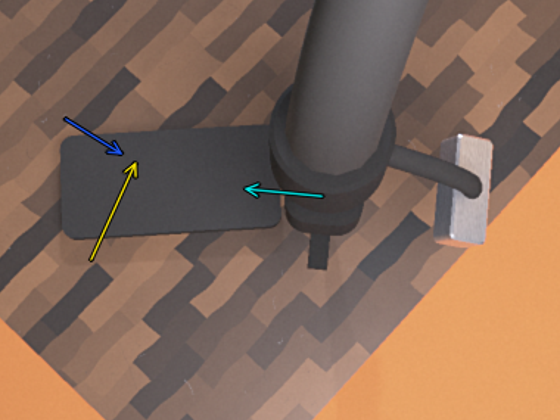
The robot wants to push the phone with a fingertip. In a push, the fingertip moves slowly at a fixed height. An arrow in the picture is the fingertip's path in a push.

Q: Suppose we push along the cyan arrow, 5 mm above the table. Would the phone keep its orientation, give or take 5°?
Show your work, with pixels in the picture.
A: The push goes from [322, 196] to [246, 189].
In the picture, it goes mostly left.
The center of mass is at [170, 181].
The push's line passes through the center of mass.
Pushing left, through the center of mass, slides it with almost no turn.
Answer: Yes.
